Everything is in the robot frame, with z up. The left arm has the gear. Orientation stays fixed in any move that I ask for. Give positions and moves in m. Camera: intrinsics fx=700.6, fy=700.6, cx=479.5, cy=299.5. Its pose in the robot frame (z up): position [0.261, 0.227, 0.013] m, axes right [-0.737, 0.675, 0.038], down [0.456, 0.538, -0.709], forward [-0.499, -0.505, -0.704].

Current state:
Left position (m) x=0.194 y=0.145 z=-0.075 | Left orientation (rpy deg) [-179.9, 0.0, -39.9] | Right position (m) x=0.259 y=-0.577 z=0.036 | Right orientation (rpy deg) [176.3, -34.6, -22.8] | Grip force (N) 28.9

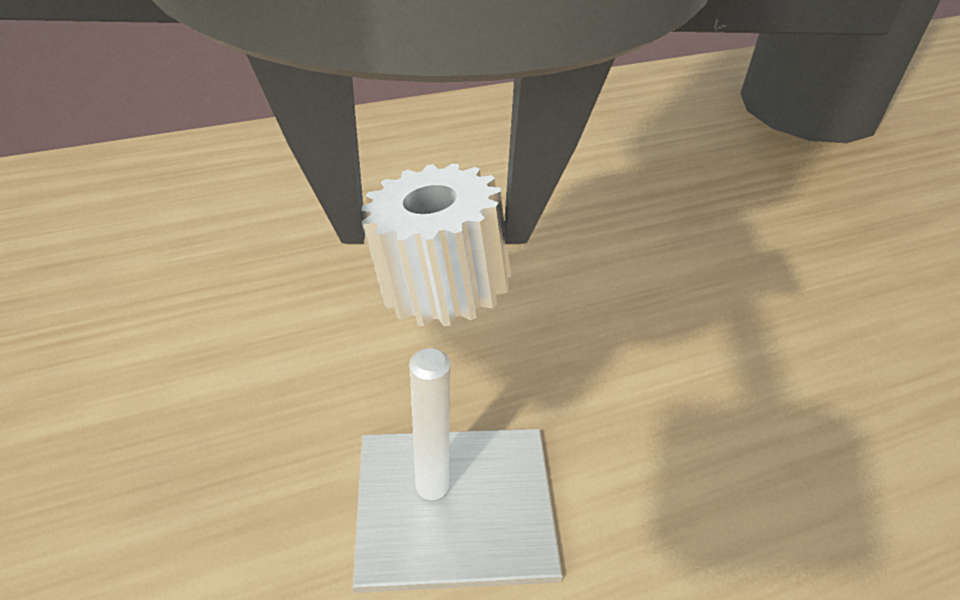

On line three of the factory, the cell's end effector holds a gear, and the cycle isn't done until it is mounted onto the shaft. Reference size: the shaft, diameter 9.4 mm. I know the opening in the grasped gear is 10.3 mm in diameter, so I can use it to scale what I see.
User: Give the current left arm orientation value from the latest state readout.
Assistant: [-179.9, 0.0, -39.9]
